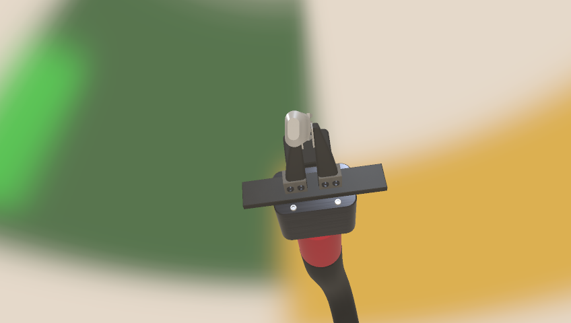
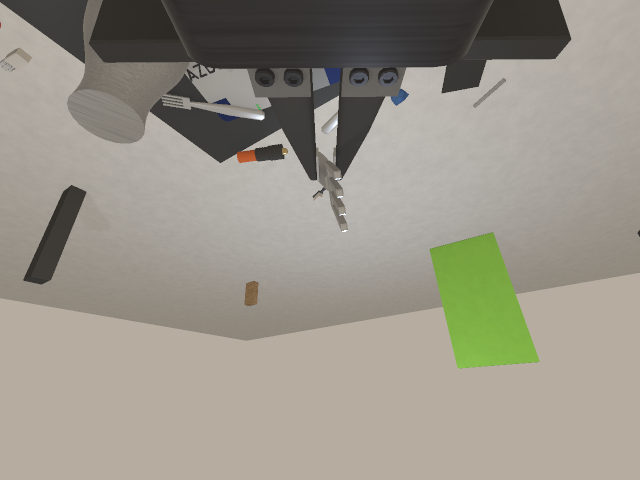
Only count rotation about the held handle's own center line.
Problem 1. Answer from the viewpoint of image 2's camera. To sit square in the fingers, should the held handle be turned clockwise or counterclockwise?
clockwise
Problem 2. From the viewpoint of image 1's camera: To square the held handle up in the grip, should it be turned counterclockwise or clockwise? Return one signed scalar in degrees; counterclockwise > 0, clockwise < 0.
8.2
